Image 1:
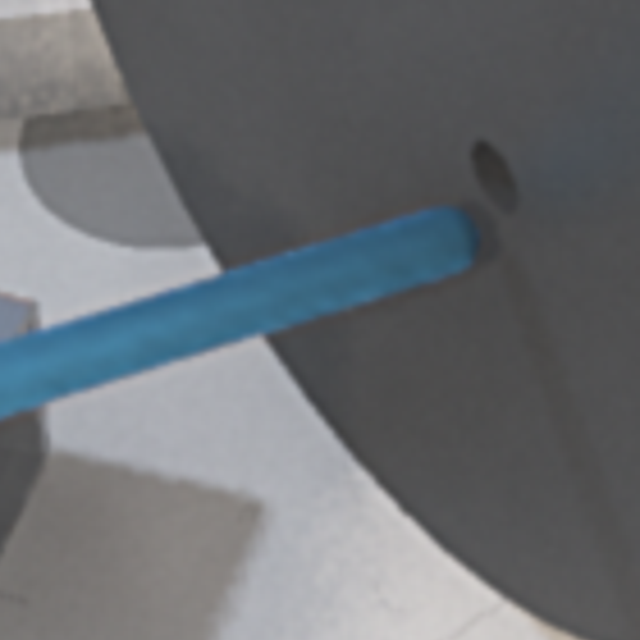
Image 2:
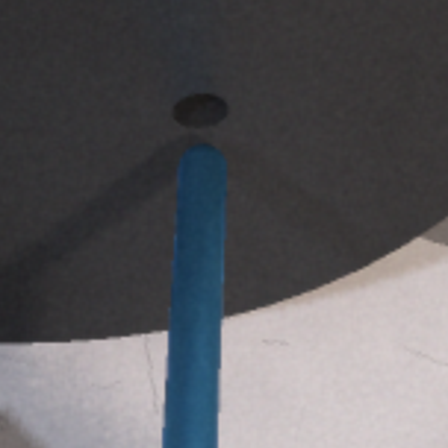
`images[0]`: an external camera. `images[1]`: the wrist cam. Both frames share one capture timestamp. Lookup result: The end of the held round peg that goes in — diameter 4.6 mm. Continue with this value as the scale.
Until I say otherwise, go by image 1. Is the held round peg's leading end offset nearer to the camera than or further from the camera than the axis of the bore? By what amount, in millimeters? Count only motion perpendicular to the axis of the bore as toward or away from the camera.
Further, 2.9 mm
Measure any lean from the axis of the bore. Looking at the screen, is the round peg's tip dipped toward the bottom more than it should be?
Yes
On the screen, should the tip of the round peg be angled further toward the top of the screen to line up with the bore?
Yes
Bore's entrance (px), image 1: (494, 177)
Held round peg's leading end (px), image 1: (475, 231)
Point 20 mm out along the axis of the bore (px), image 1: (238, 302)
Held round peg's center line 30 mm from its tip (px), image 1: (60, 361)
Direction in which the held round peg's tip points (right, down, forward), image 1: [0.85, -0.24, 0.47]
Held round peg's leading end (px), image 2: (203, 150)
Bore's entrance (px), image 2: (200, 111)
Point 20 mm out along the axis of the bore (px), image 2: (216, 294)
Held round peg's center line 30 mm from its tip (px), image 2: (190, 421)
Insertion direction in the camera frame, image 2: [-0.08, -0.85, 0.51]
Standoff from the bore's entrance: 1.7 mm
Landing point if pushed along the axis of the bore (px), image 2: (202, 135)
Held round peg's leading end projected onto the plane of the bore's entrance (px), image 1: (495, 221)
